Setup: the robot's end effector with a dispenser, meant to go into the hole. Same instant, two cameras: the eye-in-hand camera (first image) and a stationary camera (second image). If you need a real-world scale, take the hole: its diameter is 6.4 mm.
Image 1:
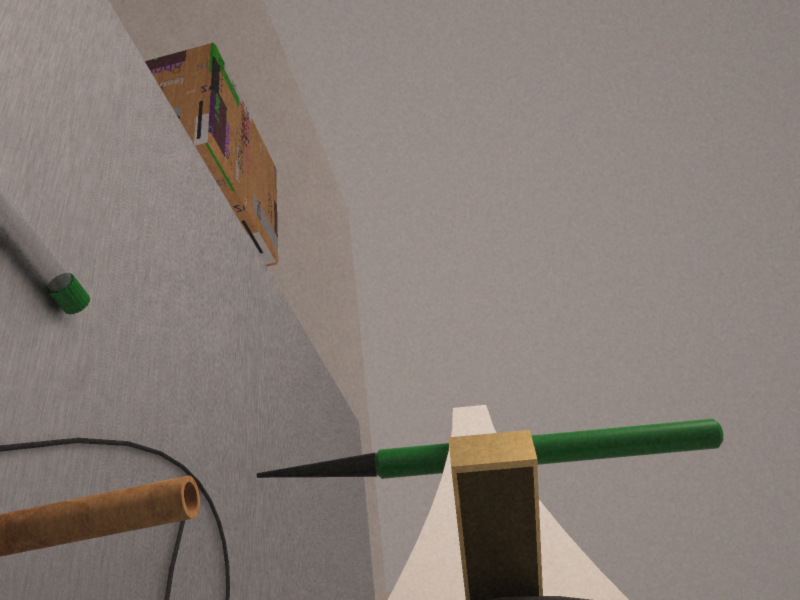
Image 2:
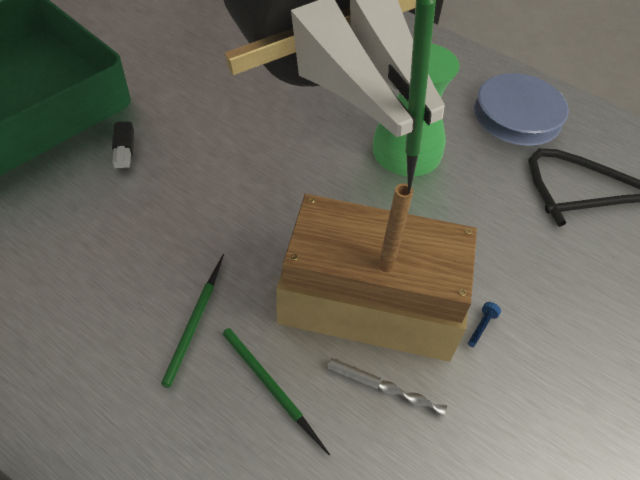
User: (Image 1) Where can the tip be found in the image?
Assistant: (257, 475)
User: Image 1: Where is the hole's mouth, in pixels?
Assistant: (190, 496)
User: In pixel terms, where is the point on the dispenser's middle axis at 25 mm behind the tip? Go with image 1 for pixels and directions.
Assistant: (368, 465)
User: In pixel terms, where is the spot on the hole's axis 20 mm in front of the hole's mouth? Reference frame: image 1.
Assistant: (281, 478)
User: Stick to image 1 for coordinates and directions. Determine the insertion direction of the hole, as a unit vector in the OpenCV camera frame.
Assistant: [-0.97, 0.22, 0.11]
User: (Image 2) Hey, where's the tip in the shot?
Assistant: (409, 191)
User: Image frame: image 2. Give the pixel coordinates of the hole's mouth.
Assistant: (404, 190)
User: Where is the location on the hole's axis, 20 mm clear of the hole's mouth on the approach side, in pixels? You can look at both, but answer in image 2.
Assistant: (411, 161)
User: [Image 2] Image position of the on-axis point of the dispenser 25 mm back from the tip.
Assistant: (412, 155)
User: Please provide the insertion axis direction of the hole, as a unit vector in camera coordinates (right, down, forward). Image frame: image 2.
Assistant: [-0.05, 0.60, 0.80]
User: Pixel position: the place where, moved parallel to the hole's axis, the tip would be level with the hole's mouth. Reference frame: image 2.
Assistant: (405, 207)
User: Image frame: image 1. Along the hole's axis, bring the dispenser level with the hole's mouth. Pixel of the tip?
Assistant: (209, 485)
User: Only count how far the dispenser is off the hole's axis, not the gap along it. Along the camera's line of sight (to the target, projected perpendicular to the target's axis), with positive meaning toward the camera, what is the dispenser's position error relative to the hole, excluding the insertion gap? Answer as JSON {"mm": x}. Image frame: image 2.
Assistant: {"mm": 10.6}
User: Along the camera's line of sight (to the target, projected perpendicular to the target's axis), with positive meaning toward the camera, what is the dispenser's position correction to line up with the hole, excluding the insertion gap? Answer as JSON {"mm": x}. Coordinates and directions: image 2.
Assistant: {"mm": -10.6}
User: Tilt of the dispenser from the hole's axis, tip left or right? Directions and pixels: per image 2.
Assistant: Right
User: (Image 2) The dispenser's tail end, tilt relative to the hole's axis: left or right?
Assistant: Left
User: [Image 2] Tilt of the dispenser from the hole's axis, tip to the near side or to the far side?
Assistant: Far side
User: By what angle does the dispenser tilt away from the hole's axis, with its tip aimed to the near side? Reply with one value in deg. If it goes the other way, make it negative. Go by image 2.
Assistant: -5
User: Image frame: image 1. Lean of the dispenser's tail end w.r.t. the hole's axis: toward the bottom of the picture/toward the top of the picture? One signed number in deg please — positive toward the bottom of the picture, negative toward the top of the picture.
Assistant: 6
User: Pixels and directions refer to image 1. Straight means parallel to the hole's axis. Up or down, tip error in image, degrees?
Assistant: Up 6°
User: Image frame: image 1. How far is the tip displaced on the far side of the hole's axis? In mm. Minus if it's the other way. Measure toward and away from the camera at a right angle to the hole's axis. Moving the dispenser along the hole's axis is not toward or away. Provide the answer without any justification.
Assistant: 10.7
